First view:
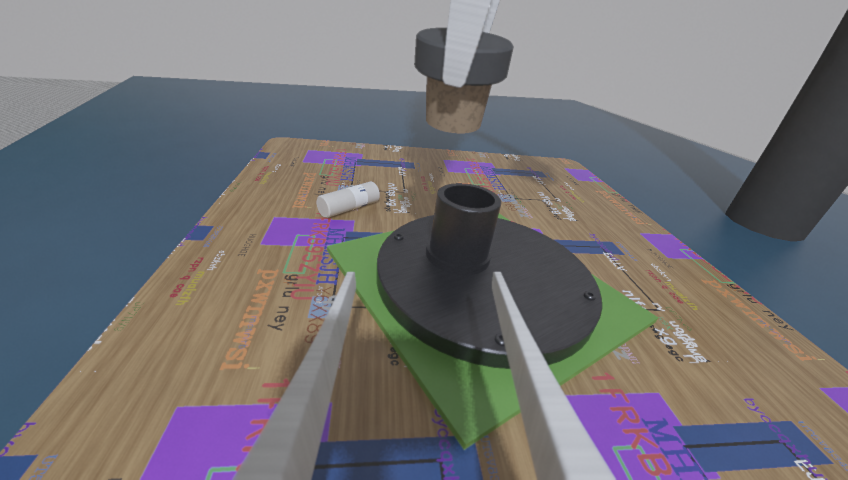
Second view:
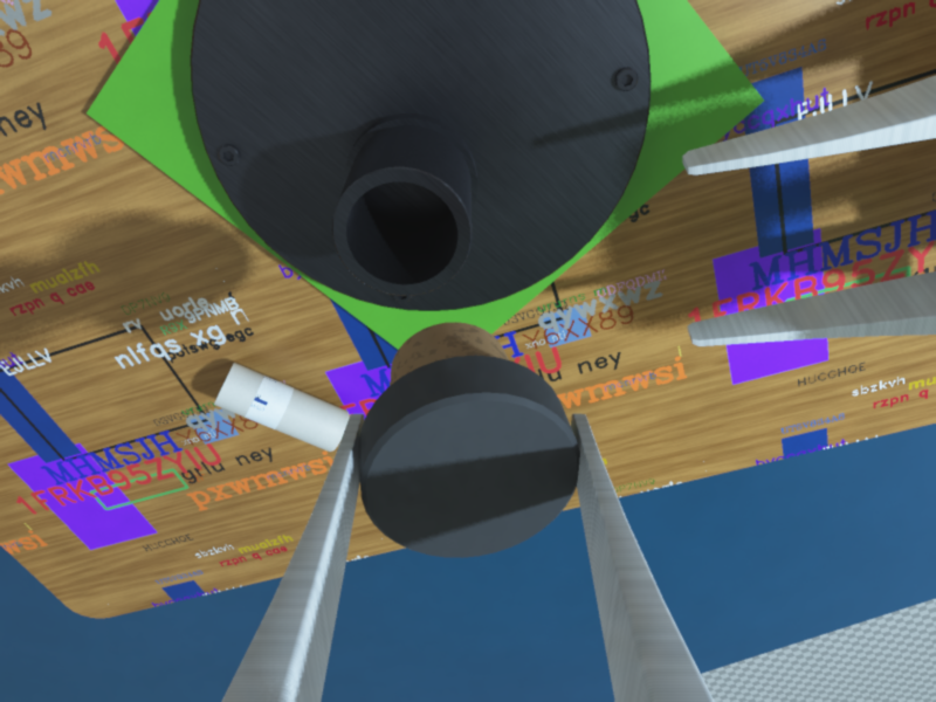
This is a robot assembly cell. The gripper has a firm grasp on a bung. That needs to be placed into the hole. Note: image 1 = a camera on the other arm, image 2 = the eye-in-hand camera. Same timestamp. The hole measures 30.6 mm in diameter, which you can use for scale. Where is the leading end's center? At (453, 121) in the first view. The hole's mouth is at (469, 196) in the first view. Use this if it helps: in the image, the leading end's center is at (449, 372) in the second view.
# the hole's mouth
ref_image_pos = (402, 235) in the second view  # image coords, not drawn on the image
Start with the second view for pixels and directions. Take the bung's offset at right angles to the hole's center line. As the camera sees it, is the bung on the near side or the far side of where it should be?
the far side
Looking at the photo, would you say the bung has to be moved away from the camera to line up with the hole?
No
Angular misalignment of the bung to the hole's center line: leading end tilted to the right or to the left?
left
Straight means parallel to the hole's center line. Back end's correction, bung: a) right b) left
b
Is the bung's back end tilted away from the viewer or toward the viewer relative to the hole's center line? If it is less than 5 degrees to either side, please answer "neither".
neither
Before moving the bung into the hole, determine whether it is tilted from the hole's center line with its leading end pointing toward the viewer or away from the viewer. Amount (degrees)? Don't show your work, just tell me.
1 degree away
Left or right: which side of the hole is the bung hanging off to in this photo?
right
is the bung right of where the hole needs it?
yes
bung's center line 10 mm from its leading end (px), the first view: (456, 101)
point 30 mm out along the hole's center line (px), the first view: (479, 146)
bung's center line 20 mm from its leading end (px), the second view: (461, 427)
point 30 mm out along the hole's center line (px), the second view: (392, 289)
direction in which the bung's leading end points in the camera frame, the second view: [-0.14, -0.55, 0.82]
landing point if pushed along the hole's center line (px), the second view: (452, 282)
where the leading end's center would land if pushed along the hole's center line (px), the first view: (441, 200)
